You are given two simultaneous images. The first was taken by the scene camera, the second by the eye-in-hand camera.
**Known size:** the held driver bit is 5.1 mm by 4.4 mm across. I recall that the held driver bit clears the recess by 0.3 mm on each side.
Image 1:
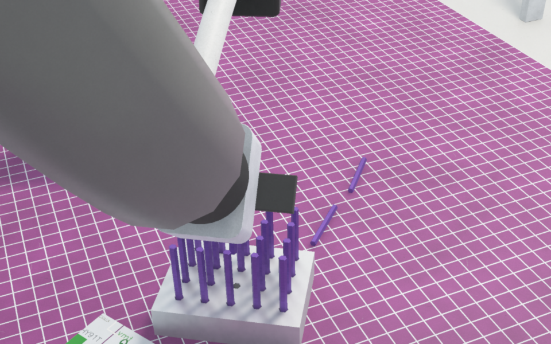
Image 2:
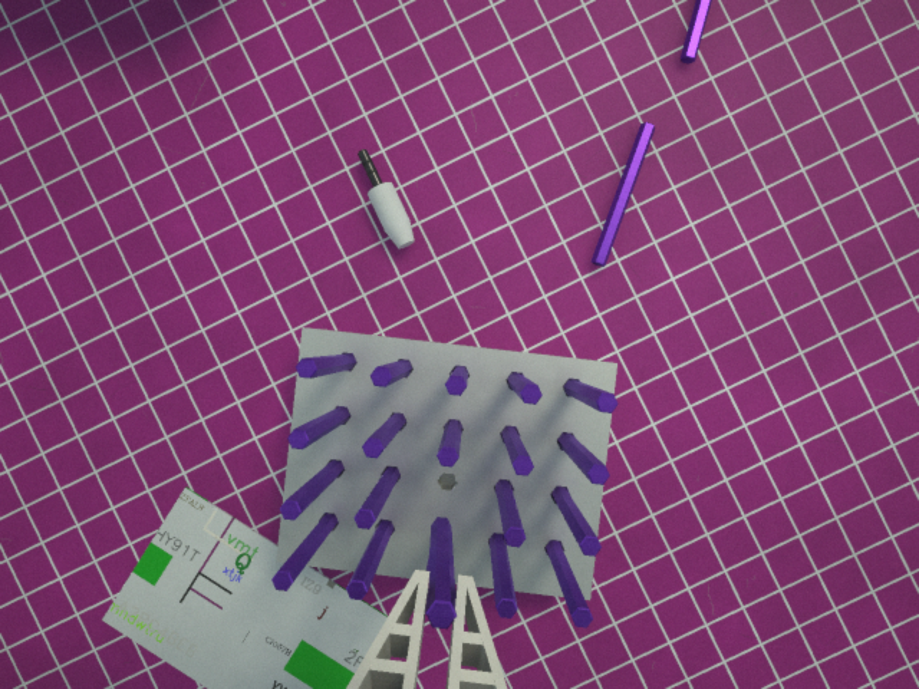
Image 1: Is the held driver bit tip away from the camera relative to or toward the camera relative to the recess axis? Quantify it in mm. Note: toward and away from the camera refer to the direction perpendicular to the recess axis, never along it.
3.1 mm toward
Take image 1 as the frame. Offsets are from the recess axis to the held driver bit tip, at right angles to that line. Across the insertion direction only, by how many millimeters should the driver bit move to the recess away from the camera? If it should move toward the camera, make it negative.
+3.1 mm
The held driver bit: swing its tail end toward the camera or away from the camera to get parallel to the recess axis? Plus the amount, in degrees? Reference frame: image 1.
1° toward
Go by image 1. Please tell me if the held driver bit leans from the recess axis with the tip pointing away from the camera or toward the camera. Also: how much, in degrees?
1° toward
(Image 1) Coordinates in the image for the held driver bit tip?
(232, 252)
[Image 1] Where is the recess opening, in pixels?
(236, 285)
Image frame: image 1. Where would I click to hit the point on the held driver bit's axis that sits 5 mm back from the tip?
(232, 246)
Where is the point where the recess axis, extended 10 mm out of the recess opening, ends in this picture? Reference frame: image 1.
(235, 274)
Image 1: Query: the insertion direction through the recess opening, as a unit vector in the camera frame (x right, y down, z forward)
[0.02, 0.82, 0.57]
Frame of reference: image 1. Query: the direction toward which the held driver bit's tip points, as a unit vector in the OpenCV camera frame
[-0.03, 0.84, 0.55]
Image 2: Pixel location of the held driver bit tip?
(441, 525)
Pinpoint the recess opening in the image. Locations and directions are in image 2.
(447, 482)
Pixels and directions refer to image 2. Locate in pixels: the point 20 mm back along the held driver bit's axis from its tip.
(441, 553)
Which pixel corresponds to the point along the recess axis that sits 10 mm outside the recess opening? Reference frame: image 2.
(445, 490)
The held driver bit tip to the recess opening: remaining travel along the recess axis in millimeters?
31.3 mm
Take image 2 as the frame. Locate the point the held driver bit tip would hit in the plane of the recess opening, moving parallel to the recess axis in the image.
(446, 492)
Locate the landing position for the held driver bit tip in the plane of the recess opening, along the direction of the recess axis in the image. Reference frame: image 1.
(235, 289)
